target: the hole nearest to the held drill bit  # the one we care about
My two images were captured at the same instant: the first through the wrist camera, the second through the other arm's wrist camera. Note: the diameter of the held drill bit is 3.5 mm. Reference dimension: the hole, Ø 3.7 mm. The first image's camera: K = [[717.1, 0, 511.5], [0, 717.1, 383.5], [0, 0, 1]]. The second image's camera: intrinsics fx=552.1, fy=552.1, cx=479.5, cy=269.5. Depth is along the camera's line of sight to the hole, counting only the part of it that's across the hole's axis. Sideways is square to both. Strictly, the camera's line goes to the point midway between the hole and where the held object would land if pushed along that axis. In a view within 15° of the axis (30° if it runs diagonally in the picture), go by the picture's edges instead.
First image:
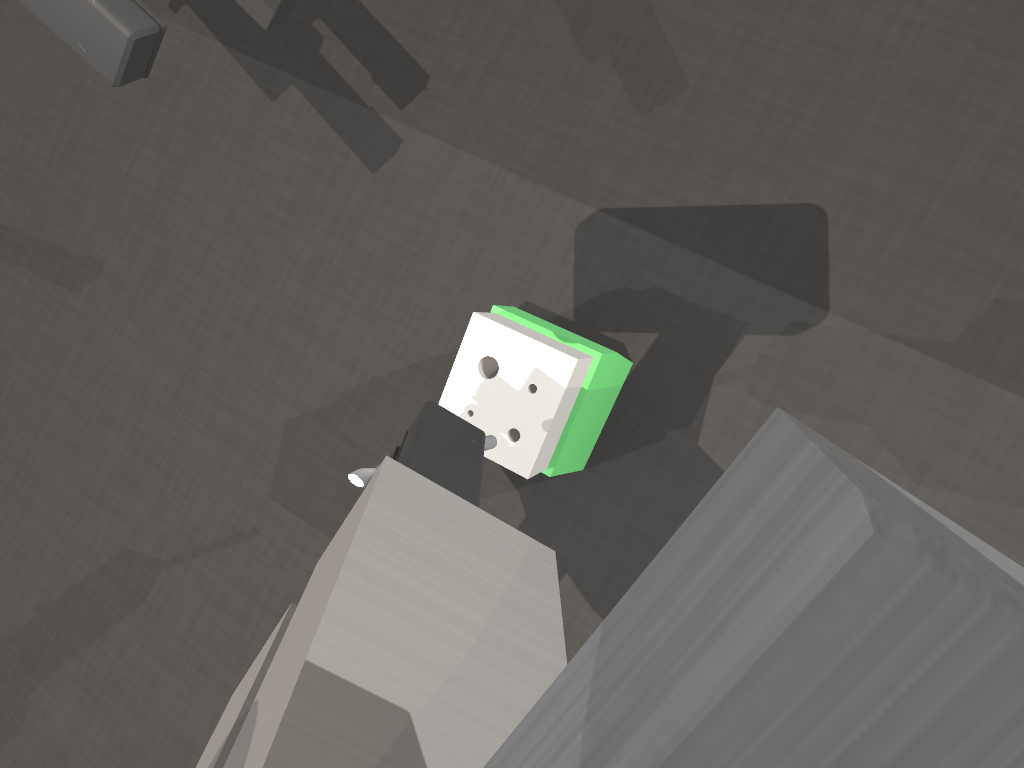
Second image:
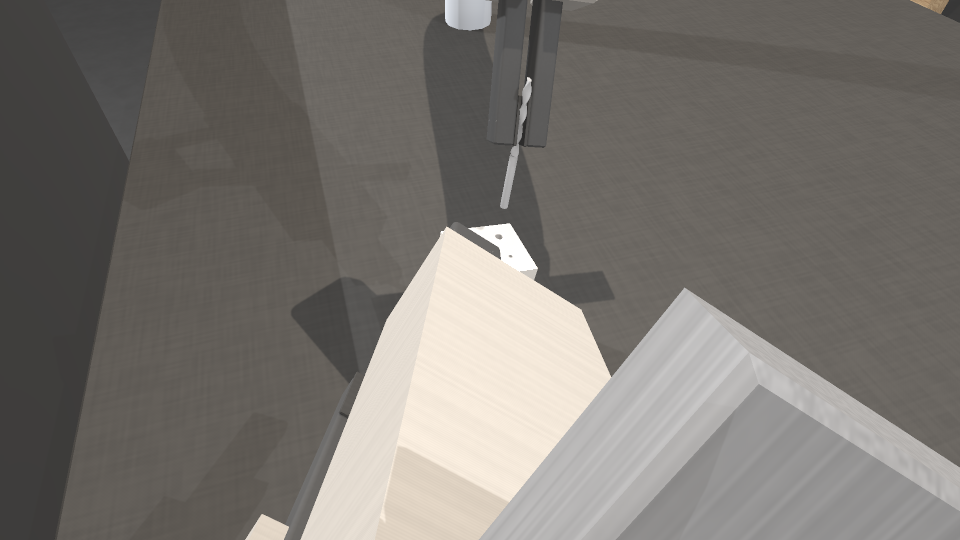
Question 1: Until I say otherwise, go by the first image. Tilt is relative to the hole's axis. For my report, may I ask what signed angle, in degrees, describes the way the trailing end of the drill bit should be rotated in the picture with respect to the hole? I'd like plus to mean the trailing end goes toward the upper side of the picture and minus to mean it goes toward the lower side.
-2°

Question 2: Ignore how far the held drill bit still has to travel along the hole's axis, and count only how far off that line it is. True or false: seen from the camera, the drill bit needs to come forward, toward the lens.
False
